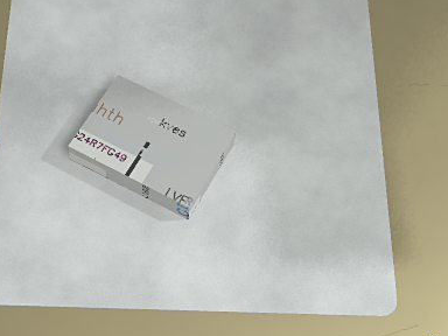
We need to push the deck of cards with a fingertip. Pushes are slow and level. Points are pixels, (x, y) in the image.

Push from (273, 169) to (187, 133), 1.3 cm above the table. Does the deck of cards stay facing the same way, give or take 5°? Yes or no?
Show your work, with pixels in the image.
In the image, it goes mostly left.
The center of mass is at (152, 145).
The push's line passes above the center of mass.
Pushing left, above the center of mass, turns it counterclockwise.
Answer: No
